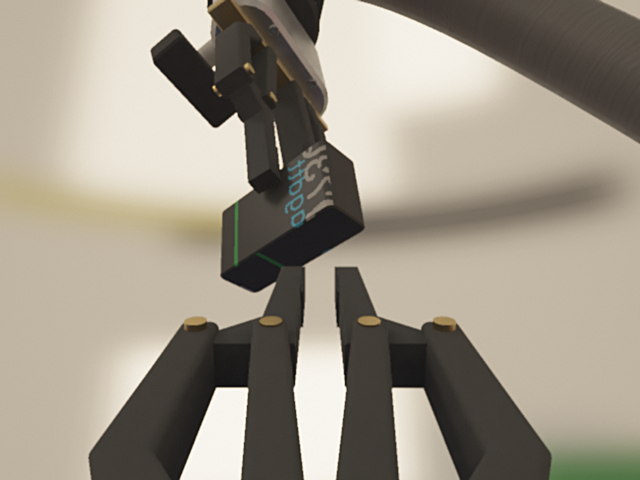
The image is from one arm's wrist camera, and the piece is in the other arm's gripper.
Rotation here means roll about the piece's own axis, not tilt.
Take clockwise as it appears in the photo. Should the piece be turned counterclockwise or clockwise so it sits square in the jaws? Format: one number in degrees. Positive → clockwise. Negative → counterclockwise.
9.8
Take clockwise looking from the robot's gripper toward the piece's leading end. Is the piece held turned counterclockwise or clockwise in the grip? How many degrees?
clockwise, 9.8°
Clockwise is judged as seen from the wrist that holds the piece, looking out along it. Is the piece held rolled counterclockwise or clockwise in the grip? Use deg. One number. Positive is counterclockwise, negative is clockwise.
-9.8
